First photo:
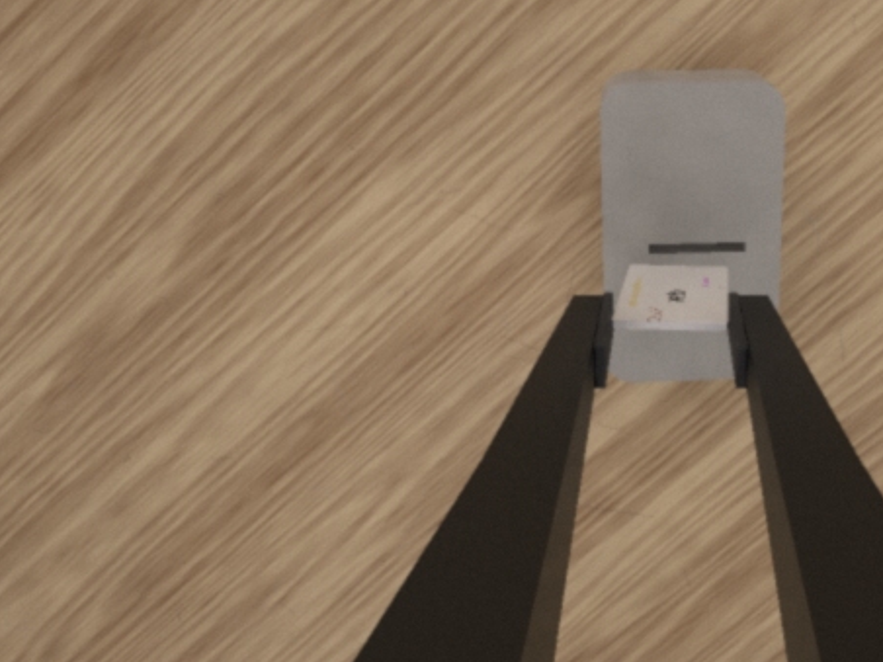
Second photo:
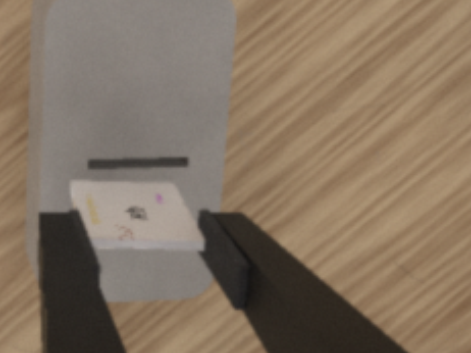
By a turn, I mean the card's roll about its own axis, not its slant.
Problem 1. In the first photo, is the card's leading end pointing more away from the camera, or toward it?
Away
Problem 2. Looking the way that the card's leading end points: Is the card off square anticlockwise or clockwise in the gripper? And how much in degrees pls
0 degrees
